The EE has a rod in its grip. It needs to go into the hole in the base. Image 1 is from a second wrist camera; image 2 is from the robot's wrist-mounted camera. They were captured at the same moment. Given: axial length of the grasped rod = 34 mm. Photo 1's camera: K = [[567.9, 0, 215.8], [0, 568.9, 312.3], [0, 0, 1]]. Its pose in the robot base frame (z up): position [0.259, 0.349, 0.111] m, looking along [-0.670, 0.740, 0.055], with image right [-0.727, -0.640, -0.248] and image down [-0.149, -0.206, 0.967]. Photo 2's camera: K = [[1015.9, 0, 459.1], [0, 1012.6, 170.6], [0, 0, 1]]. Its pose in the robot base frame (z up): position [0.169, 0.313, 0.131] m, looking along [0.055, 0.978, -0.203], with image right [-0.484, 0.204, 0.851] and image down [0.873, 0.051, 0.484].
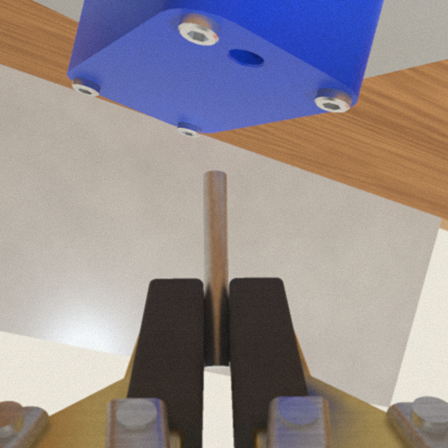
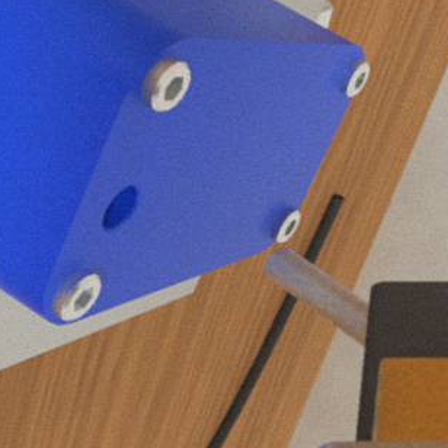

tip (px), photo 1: (215, 175)
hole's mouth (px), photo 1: (246, 58)
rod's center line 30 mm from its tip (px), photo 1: (216, 343)
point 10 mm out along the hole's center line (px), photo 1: (231, 117)
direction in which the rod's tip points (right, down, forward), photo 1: [-0.01, -0.98, 0.19]
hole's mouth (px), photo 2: (121, 208)
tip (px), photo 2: (278, 262)
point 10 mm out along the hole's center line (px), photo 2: (188, 250)
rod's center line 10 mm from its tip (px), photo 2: (334, 302)
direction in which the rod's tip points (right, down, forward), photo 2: [-0.74, -0.41, 0.53]
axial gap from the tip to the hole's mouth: 18.9 mm
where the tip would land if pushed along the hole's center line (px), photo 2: (153, 185)
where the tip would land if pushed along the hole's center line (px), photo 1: (241, 70)

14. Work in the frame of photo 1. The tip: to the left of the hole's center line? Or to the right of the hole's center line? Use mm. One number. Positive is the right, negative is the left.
-0.2

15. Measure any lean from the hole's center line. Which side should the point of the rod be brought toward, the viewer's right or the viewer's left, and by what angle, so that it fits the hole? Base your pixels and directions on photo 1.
The viewer's right, 14°

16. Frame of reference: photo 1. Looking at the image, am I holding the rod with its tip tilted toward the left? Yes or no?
Yes

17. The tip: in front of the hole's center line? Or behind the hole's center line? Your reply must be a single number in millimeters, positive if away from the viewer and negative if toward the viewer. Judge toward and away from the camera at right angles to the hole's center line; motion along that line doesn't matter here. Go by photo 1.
+5.6

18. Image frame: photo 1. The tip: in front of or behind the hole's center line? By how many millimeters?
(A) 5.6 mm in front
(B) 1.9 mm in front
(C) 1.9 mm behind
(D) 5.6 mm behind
D

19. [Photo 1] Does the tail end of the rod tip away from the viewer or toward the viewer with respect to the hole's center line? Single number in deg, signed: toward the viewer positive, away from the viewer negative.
+15
